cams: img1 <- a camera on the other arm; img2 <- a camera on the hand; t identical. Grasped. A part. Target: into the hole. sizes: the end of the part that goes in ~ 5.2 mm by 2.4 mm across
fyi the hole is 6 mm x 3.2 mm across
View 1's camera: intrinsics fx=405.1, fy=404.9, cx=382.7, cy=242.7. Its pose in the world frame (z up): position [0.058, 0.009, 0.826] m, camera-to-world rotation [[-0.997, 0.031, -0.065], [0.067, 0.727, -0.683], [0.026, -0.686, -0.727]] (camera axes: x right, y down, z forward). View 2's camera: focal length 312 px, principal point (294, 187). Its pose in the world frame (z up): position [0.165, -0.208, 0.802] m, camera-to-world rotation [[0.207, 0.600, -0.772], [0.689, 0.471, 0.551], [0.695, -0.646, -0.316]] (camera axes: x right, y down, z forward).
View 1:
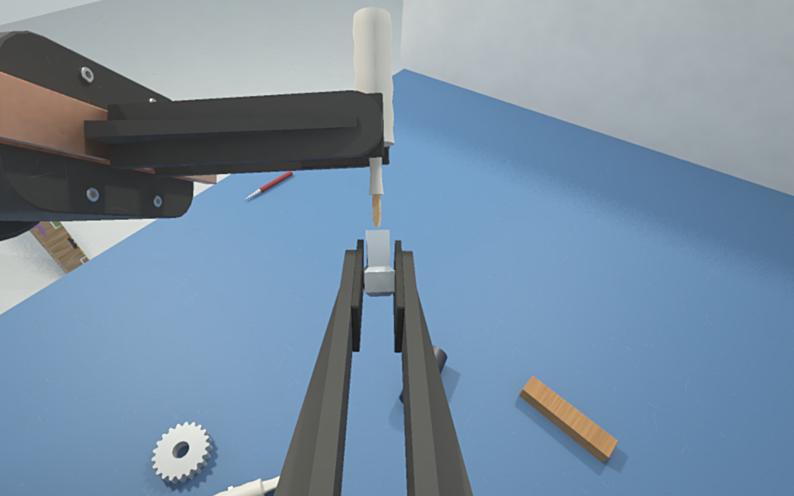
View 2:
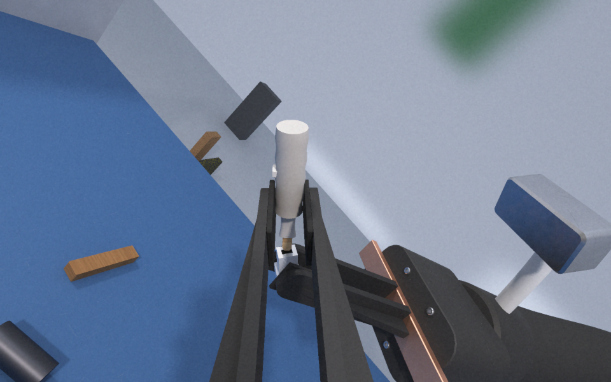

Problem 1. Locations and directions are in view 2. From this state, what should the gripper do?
Tilt the part's rear end 2 degrees left, pivoting on its tip. Roll it 12 degrees counterclockwise, as seen from its rear end. Then slide it straight in.
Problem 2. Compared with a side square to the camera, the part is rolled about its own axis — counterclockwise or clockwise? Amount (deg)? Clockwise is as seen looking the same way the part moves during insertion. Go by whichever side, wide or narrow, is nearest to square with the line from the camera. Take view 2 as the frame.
Hard to tell from this view: probably between 26 degrees clockwise and 7 degrees counterclockwise. I'd look again from closer, or from another side.
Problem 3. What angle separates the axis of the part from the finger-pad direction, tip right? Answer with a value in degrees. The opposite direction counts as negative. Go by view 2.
-2
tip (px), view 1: (377, 226)
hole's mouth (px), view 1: (377, 230)
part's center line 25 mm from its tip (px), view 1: (375, 158)
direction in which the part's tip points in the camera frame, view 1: [0.02, 1.00, 0.07]
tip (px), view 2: (286, 249)
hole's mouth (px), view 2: (286, 251)
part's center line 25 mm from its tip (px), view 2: (288, 216)
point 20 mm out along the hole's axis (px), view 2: (286, 225)
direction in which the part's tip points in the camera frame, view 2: [-0.05, 0.80, 0.60]
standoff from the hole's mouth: 1.2 mm
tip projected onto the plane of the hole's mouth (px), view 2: (286, 251)
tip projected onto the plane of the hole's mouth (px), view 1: (377, 230)
